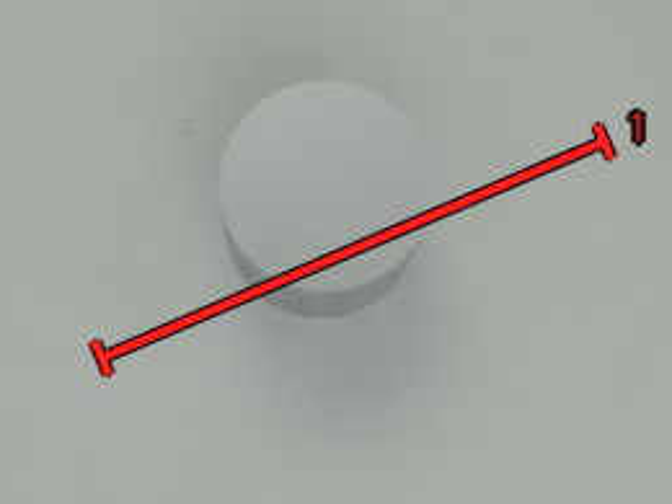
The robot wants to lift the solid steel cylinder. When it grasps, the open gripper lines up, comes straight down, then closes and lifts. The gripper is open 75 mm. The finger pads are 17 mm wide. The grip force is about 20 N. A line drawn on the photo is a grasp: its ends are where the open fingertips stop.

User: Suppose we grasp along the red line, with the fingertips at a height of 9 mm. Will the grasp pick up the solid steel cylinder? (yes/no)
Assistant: yes
